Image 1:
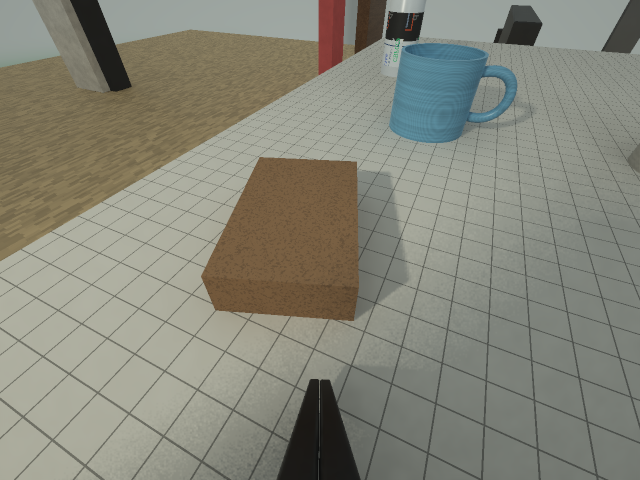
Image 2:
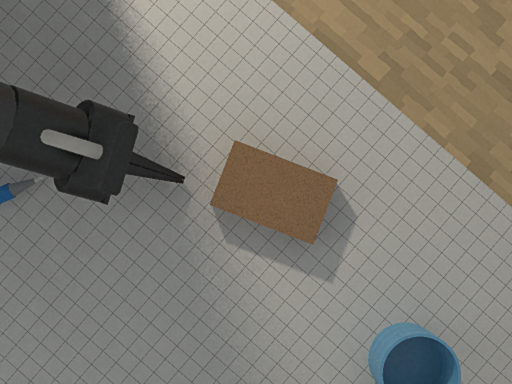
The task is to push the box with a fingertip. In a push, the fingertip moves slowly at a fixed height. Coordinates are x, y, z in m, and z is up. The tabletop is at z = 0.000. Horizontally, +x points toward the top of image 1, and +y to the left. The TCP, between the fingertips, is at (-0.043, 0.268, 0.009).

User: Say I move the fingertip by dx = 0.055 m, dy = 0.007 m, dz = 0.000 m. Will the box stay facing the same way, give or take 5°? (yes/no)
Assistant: yes

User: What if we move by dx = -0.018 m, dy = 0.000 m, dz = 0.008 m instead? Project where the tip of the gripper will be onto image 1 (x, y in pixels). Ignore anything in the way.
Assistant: (319, 436)
